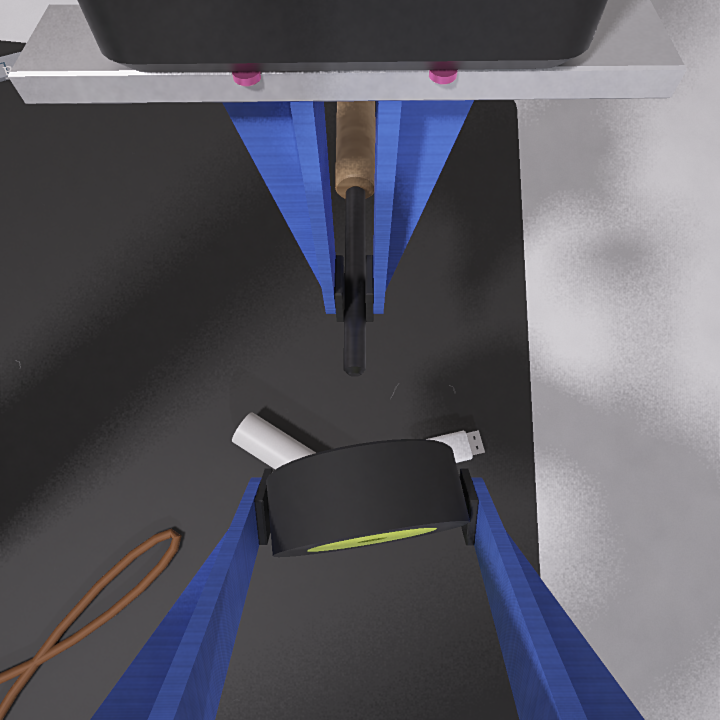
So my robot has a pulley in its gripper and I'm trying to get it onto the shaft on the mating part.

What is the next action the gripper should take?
Swing the pulley's tail end 9° left and 6° to the far side, pivoting on its leading end. Move the pulley 2 mm left and 2 mm to the far side. Then guide it straight on.
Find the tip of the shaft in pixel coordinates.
(354,374)
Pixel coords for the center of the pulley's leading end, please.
(360,465)
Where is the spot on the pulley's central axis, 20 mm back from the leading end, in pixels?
(371,537)
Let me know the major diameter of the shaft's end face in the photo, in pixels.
12 px
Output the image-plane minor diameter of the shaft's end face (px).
3 px
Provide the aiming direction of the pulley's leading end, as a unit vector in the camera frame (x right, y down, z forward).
[-0.16, -0.90, 0.40]
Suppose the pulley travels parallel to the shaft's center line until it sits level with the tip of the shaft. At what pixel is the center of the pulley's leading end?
(360,373)
